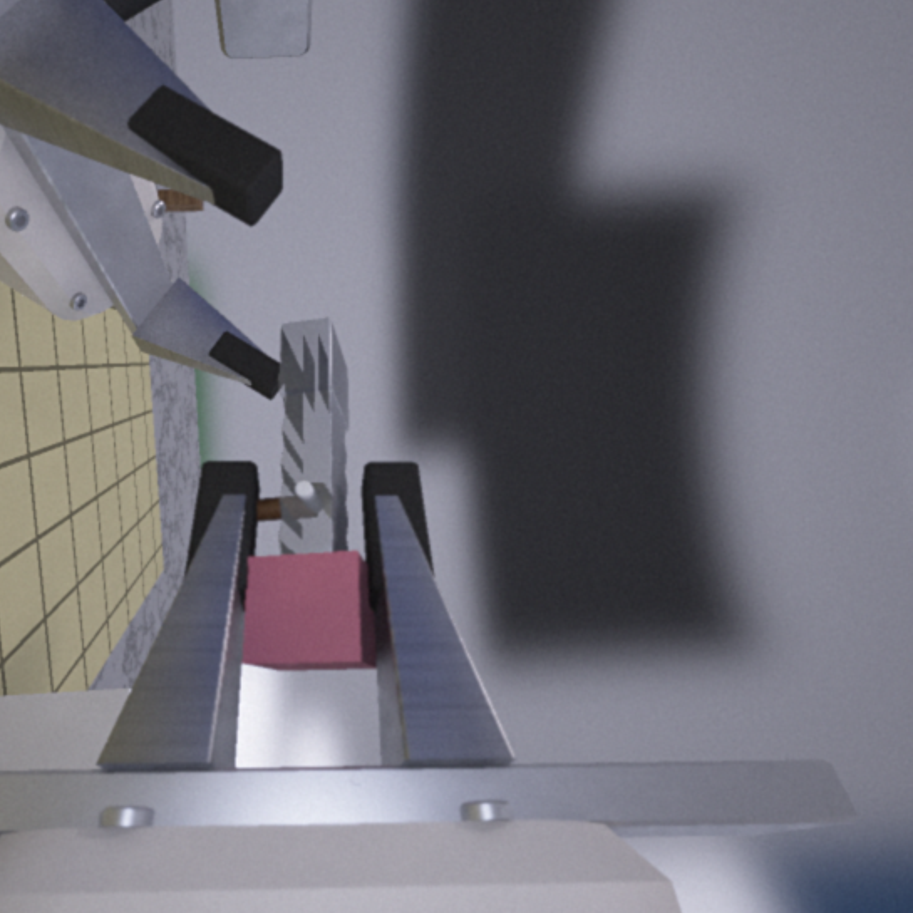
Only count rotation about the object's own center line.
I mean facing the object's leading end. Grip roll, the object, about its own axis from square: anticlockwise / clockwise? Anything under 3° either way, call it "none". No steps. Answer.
Clockwise
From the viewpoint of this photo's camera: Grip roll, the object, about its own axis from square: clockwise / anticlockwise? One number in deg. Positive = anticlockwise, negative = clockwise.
14
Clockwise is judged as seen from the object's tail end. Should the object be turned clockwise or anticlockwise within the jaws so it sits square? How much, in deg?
14° clockwise
